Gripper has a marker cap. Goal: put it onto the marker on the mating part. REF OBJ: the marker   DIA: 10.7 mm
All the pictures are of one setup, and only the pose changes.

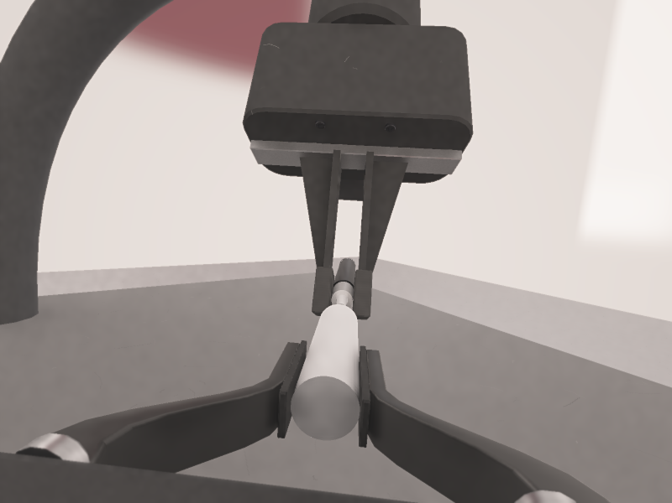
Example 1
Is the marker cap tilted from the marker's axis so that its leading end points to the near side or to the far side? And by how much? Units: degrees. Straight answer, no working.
0°
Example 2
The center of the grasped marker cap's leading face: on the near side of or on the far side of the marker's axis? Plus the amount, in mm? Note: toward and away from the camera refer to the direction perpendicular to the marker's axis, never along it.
0.0 mm
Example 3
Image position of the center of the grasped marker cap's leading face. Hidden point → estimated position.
(338, 322)
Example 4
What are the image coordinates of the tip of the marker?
(340, 307)
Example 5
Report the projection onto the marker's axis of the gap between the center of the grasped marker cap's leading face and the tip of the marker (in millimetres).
17.6

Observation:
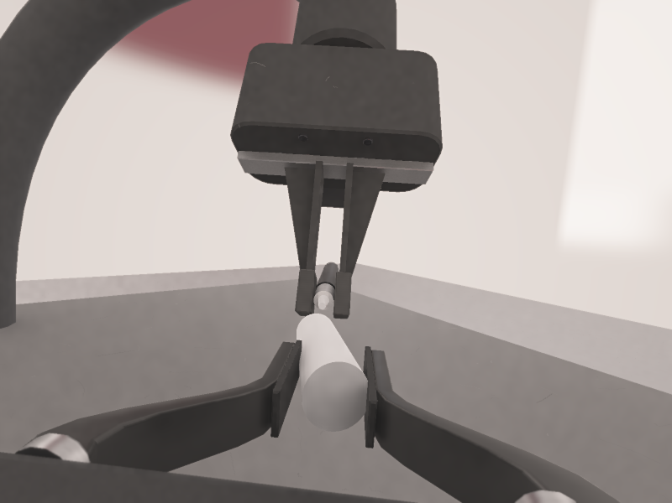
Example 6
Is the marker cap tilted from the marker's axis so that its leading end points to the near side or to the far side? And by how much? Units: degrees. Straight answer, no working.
8° to the far side
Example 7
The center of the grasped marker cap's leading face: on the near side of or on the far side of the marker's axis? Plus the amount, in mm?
1.6 mm to the far side
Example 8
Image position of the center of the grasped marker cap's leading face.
(315, 332)
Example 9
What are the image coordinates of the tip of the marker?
(322, 306)
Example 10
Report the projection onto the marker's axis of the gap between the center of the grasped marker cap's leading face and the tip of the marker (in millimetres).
27.3

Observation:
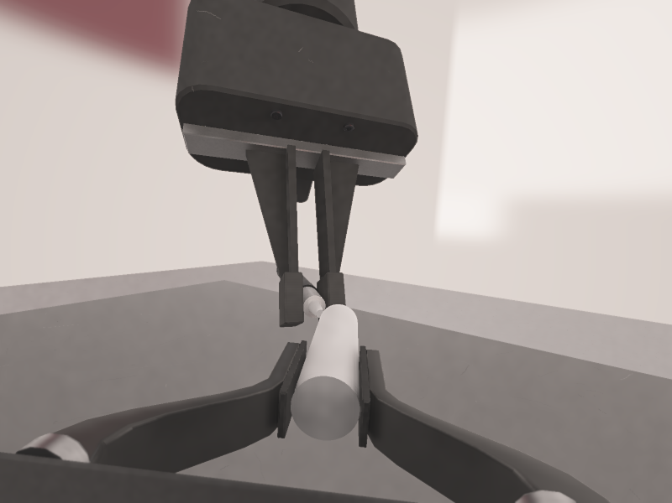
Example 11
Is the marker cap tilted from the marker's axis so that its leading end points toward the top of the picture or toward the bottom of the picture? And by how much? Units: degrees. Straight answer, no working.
1° up
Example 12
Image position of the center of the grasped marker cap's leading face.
(338, 322)
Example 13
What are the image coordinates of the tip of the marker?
(320, 313)
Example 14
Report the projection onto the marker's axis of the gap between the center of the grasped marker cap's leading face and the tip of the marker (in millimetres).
10.5

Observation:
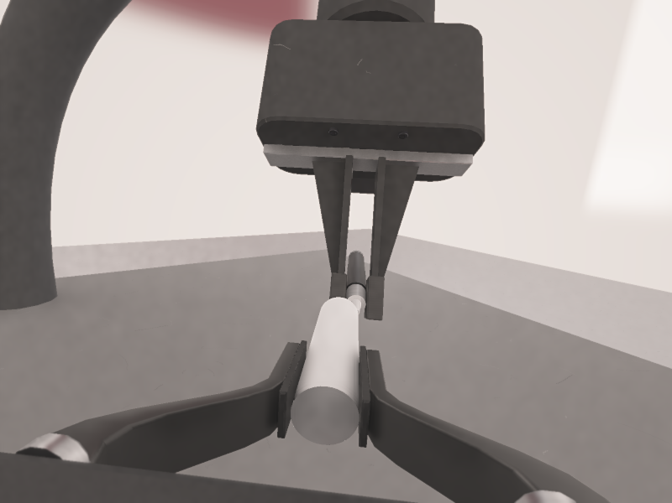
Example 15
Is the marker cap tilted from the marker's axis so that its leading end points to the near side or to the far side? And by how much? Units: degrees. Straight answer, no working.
0°
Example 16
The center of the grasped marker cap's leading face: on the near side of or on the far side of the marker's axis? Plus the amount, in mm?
10.8 mm to the near side
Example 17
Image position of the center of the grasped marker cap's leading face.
(339, 314)
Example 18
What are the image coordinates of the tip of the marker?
(355, 312)
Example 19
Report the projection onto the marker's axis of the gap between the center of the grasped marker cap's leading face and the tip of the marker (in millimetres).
26.5

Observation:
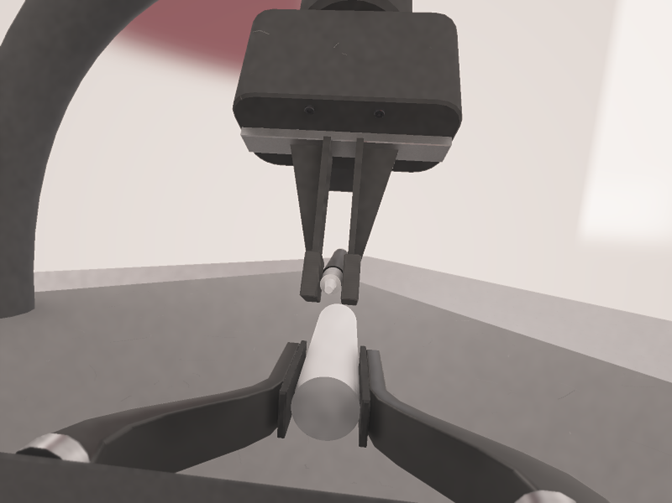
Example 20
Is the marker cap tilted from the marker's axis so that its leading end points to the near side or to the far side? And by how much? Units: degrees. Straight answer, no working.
0°
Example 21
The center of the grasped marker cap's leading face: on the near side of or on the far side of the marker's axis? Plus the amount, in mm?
5.5 mm to the far side
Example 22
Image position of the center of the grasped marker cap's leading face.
(337, 322)
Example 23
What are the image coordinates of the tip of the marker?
(328, 290)
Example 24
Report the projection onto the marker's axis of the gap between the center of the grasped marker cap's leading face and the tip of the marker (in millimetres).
18.3

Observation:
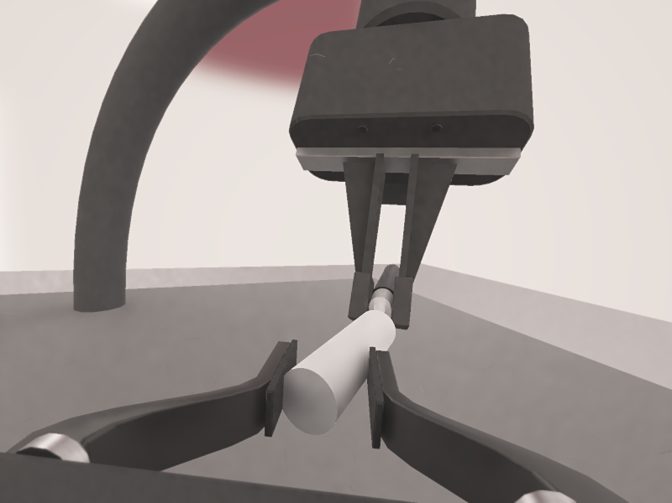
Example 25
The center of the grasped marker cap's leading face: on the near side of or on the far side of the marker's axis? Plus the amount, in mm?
0.6 mm to the near side
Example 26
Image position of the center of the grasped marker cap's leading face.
(376, 329)
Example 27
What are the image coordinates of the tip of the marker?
(377, 314)
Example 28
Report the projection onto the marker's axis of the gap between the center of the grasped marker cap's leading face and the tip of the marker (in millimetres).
16.4

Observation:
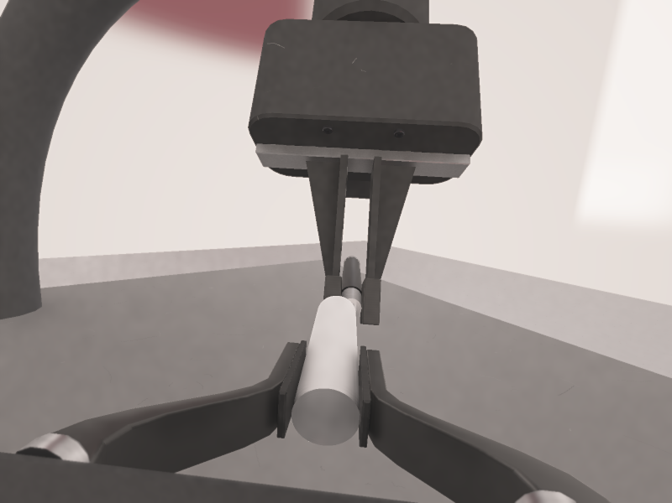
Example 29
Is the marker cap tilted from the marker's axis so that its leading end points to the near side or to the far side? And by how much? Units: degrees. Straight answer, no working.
4° to the near side
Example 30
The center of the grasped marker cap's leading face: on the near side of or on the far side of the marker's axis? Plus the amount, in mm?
9.1 mm to the near side
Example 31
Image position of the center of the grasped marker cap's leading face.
(336, 313)
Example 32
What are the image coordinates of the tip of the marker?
(350, 316)
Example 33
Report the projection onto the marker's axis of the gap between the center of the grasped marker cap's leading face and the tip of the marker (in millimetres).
19.5

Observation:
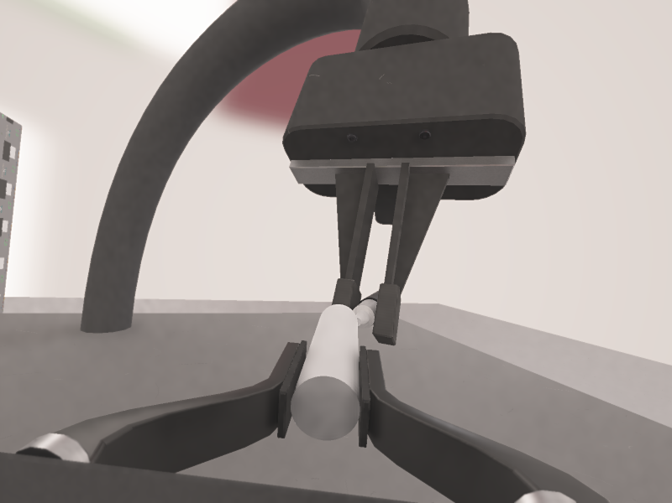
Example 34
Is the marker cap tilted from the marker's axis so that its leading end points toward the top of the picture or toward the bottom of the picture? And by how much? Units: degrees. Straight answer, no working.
9° up
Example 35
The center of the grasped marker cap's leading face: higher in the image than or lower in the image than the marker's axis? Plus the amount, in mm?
0.5 mm higher
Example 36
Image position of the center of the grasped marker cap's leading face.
(338, 322)
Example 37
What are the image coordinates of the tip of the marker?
(357, 321)
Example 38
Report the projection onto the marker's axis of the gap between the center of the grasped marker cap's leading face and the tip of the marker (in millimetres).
5.3
